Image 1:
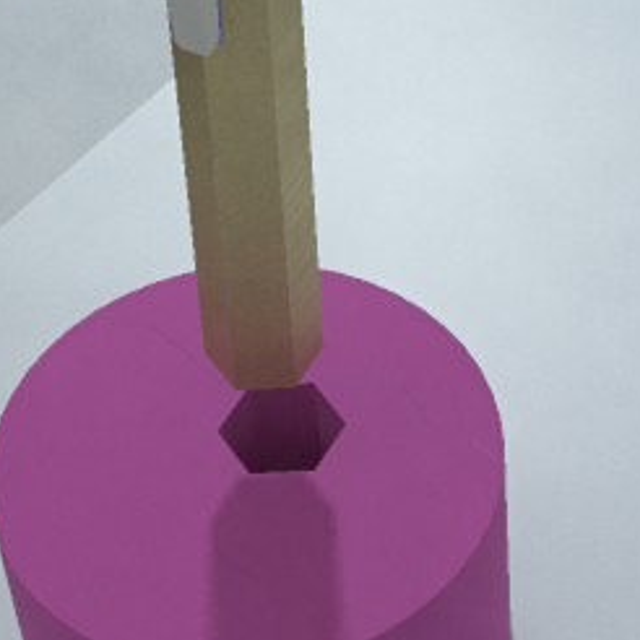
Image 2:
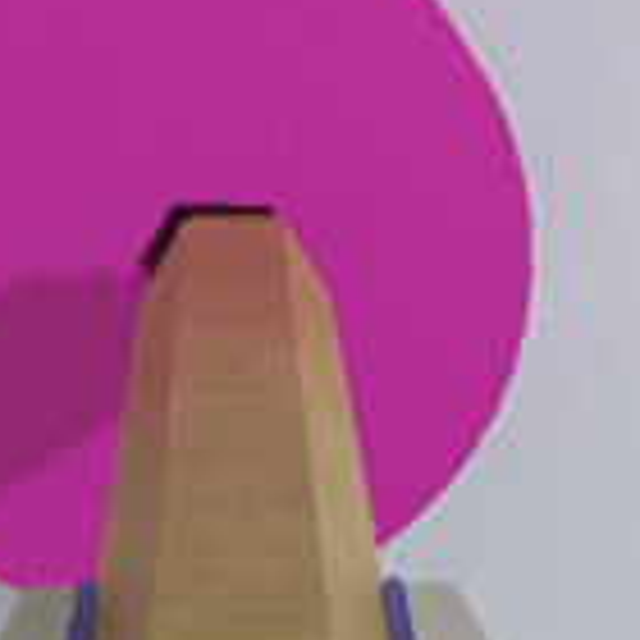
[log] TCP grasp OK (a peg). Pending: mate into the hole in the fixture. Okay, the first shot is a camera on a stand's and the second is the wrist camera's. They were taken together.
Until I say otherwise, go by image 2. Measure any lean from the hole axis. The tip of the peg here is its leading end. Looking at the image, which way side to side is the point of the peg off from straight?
Left
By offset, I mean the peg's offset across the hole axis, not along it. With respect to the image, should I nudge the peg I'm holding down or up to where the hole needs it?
down
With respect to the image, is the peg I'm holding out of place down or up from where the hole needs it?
up
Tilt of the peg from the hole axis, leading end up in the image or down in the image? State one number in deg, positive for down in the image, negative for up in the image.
-1
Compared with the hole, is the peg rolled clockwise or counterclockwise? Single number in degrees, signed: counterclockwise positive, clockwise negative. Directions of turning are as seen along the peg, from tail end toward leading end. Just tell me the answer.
2
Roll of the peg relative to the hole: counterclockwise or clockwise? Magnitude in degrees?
2° counterclockwise
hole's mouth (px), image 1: (281, 427)
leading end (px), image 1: (264, 349)
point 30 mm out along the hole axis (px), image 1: (266, 308)
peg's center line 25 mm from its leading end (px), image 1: (254, 242)
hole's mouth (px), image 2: (220, 286)
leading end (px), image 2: (235, 297)
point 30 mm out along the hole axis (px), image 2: (208, 363)
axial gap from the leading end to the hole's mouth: 16.1 mm
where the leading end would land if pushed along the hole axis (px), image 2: (240, 260)
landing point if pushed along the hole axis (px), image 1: (272, 412)
